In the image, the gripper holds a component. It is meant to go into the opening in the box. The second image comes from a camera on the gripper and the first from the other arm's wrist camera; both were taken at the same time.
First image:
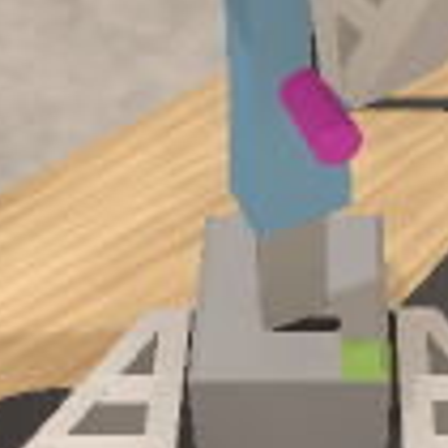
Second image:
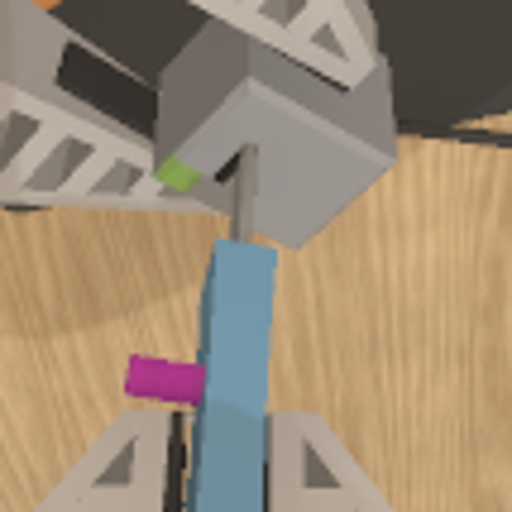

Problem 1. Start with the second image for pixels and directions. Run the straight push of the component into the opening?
No. Twist the component 24 deg clockwise, as seen from its back end. Move the component 1 mm left. Then guide it straight in.
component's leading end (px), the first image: [292, 315]
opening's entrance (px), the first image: [305, 323]
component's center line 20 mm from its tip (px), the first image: [289, 154]
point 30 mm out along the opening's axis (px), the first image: [301, 54]
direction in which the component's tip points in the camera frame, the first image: [-0.01, 0.73, 0.68]
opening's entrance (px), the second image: [233, 164]
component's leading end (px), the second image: [245, 162]
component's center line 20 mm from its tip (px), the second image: [235, 311]
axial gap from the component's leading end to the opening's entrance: 0 mm
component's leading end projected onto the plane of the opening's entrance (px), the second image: [245, 161]
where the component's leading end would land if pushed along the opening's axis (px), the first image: [292, 316]
